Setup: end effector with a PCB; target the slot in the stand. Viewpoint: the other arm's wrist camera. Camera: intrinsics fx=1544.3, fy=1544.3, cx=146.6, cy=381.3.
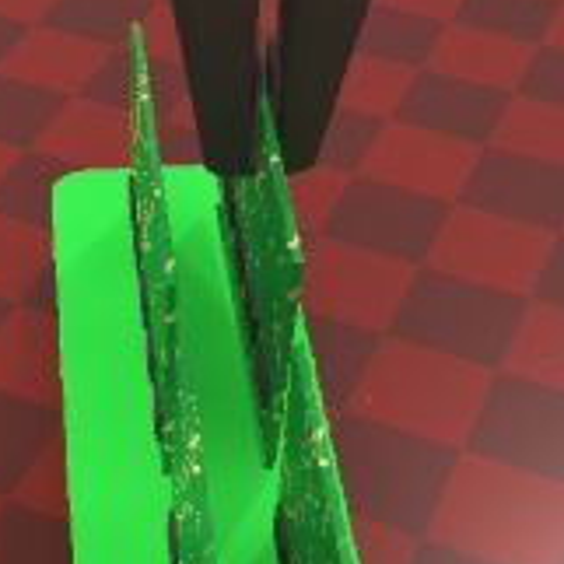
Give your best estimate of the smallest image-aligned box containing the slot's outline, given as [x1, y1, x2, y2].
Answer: [215, 205, 273, 465]

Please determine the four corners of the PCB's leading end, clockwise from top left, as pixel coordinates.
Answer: (215, 176), (223, 176), (274, 455), (265, 456)

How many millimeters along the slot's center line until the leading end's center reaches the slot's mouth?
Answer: 4.6 mm

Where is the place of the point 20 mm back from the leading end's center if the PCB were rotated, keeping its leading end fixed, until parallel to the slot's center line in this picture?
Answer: (248, 219)

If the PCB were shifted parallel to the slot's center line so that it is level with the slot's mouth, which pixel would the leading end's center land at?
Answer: (241, 324)

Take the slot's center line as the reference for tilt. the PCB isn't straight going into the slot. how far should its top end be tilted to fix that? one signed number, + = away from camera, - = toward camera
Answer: +5°

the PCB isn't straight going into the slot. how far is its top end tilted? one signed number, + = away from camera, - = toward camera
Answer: -5°

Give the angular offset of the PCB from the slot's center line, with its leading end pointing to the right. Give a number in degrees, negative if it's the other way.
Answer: -1

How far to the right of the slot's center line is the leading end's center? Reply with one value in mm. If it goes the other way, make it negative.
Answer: 0.0

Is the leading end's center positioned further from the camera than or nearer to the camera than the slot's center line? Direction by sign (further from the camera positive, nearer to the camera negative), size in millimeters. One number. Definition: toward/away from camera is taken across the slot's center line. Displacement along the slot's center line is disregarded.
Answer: 0.0
